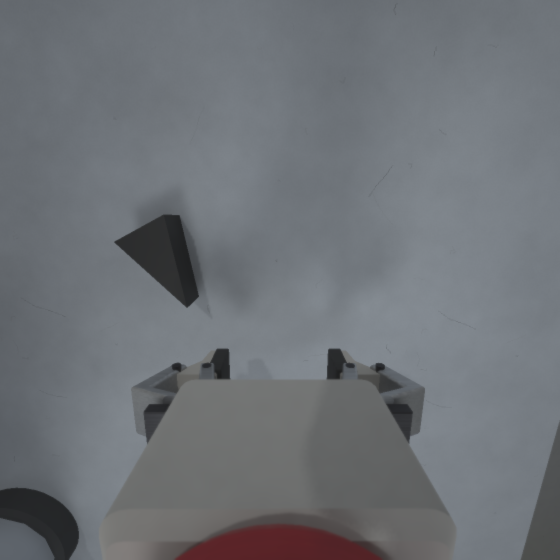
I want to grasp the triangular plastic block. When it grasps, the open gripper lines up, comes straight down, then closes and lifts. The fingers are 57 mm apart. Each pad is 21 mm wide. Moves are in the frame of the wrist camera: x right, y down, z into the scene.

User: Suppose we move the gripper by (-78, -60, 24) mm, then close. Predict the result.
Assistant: It's held firmly, and lifts cleanly.
